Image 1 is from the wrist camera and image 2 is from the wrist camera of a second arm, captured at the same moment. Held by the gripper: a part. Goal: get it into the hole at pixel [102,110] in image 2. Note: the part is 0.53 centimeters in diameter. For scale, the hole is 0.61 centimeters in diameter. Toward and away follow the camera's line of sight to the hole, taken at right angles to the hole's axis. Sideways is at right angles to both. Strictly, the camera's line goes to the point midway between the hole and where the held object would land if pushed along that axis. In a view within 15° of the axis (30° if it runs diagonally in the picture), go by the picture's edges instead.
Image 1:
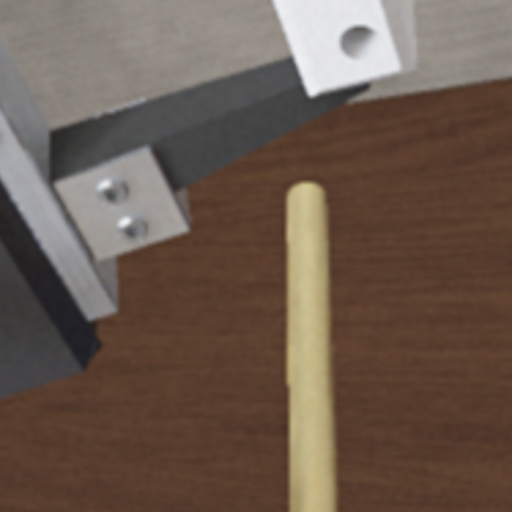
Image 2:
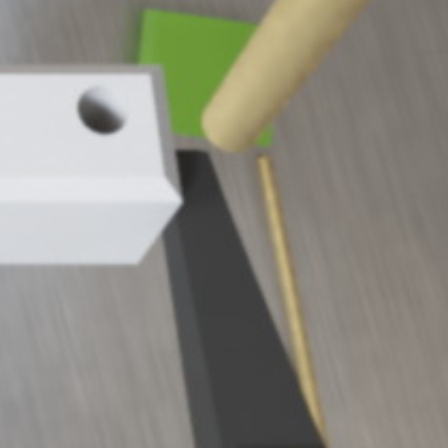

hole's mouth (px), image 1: (359, 42)
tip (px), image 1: (306, 198)
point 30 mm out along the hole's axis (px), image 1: (362, 175)
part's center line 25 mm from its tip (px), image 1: (310, 329)
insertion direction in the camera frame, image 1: [0.01, -0.72, 0.69]
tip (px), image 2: (230, 125)
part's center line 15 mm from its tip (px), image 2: (279, 57)
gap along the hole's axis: 22.3 mm
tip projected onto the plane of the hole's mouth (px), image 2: (180, 195)
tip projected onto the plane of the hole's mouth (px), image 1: (309, 101)
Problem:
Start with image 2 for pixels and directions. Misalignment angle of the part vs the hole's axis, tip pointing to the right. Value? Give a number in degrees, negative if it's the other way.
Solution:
0
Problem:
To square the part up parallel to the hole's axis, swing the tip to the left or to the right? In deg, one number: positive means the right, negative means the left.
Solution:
0
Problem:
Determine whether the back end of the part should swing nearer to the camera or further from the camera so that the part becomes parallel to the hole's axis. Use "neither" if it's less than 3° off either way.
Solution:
neither
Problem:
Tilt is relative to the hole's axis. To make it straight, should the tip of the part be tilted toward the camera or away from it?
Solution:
The tip should be tilted 2° away from the camera.
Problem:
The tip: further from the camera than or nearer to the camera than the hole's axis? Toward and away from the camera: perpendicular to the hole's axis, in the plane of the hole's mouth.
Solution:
nearer
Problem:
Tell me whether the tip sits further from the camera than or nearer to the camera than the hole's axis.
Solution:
nearer
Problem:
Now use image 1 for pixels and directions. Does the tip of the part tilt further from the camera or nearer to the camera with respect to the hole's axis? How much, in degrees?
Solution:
1° nearer
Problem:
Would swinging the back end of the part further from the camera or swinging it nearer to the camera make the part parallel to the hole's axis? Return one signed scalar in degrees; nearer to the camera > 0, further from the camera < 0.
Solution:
+1
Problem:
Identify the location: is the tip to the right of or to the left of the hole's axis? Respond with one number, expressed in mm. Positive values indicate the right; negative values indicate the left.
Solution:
-7.4
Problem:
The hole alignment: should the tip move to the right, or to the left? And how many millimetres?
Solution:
7.4 mm right
